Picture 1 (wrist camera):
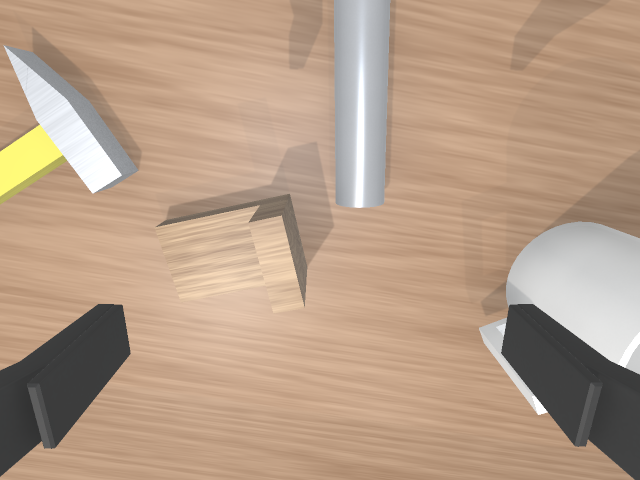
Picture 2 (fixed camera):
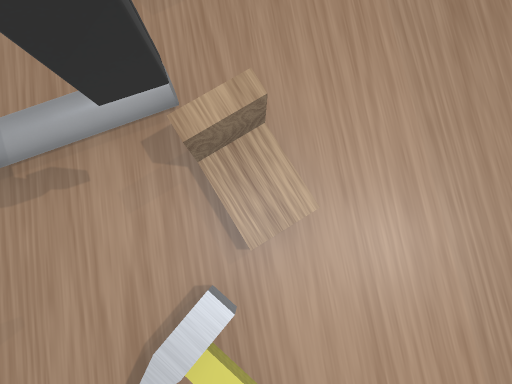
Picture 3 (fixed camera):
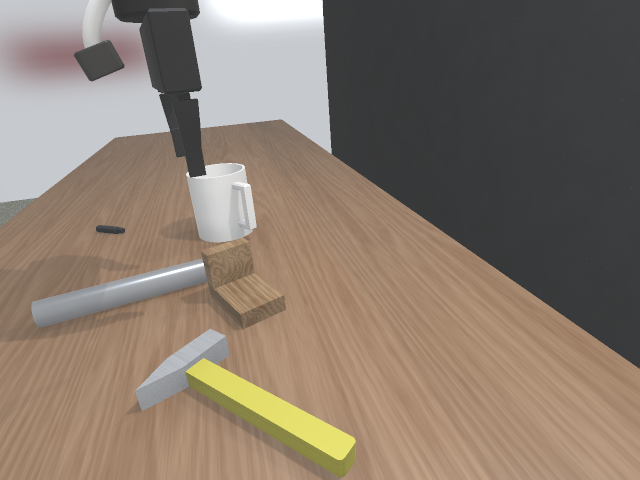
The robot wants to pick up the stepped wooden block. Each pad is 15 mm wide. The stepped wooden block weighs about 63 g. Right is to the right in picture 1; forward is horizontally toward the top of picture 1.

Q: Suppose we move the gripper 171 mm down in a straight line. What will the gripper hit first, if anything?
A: The stepped wooden block
